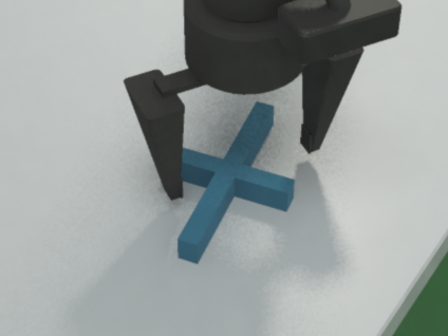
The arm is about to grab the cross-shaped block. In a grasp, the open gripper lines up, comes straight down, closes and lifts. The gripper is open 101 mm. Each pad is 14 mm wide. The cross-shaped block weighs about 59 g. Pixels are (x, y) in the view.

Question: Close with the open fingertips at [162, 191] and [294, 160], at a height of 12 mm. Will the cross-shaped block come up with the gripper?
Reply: Yes.
